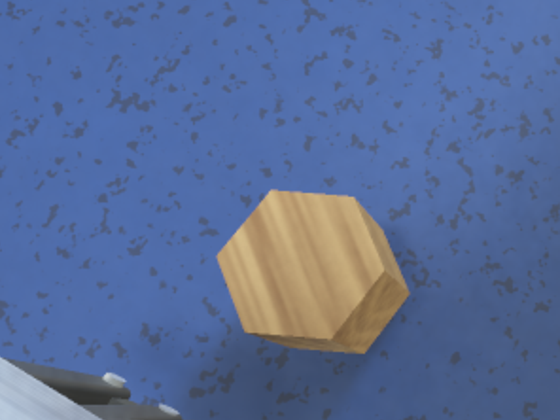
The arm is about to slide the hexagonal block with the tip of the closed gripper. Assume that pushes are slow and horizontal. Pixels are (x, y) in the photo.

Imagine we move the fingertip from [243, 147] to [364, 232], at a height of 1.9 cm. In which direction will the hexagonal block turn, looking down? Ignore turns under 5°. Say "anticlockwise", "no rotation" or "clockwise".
clockwise
